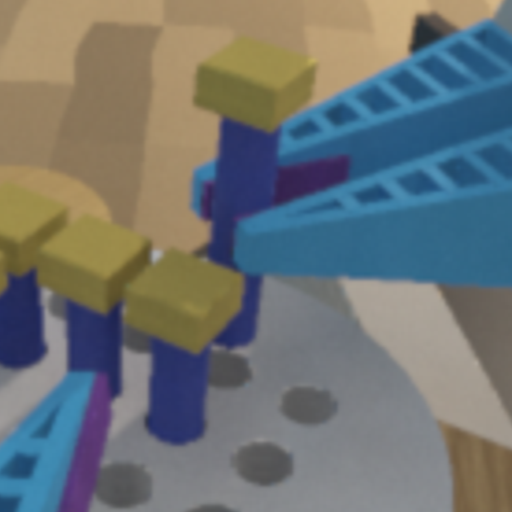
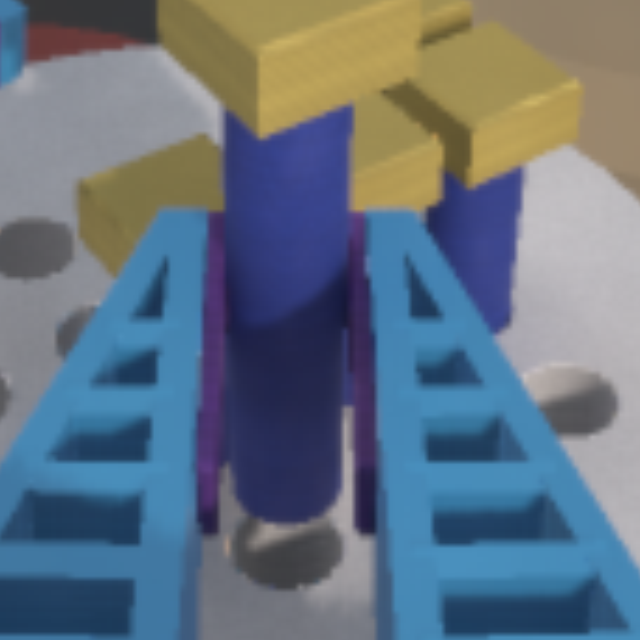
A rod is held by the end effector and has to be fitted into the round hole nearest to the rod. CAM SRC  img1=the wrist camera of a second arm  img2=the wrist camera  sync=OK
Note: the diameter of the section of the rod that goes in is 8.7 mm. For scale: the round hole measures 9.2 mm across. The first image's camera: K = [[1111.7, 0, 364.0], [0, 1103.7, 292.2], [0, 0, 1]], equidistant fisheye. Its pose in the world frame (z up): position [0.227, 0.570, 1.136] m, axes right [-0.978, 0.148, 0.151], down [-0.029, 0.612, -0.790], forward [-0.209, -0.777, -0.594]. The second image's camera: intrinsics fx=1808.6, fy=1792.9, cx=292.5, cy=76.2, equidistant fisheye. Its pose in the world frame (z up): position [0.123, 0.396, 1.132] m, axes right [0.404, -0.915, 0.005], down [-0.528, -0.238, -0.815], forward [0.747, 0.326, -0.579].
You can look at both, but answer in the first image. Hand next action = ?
It's lined up and straight, so slide it straight in.
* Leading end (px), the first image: (229, 331)
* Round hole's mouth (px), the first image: (224, 368)
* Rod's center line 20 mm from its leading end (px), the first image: (239, 227)
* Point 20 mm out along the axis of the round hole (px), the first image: (233, 270)
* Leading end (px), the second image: (286, 484)
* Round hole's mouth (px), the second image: (286, 544)
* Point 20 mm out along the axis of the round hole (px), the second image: (287, 376)
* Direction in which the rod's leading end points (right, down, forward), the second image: [0.00, 0.82, 0.58]
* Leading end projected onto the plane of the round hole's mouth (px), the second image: (286, 546)
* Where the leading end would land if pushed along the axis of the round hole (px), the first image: (225, 368)
